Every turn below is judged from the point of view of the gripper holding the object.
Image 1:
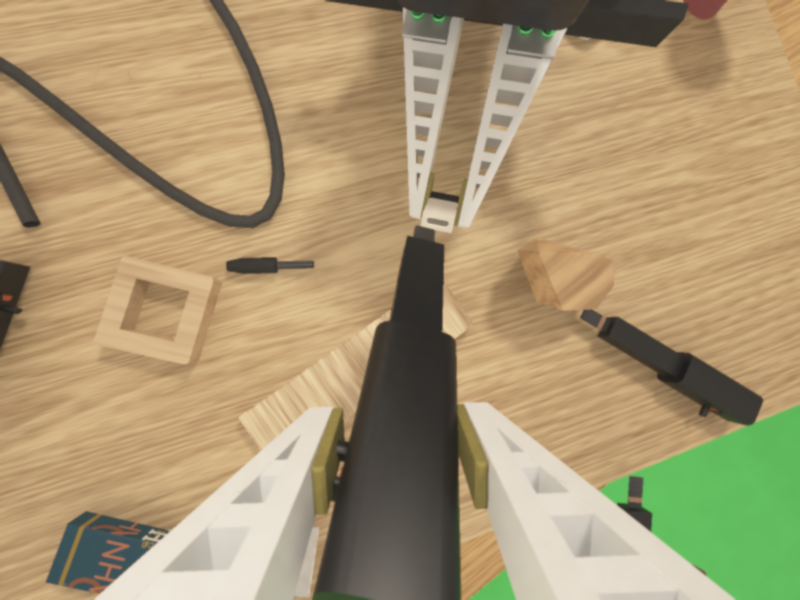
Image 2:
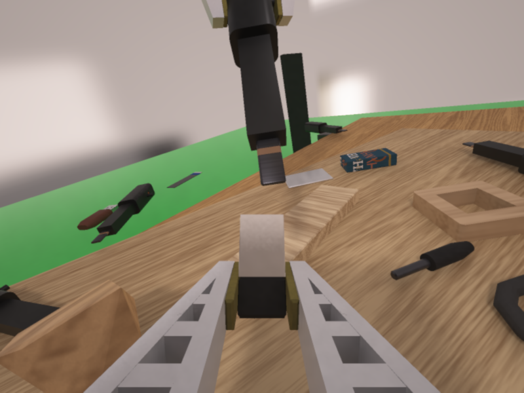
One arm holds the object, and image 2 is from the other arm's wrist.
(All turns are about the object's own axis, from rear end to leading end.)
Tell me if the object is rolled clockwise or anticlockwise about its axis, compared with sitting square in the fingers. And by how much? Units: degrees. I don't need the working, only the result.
Clockwise, 13°
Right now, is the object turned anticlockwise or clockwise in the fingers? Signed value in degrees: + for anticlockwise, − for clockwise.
-13
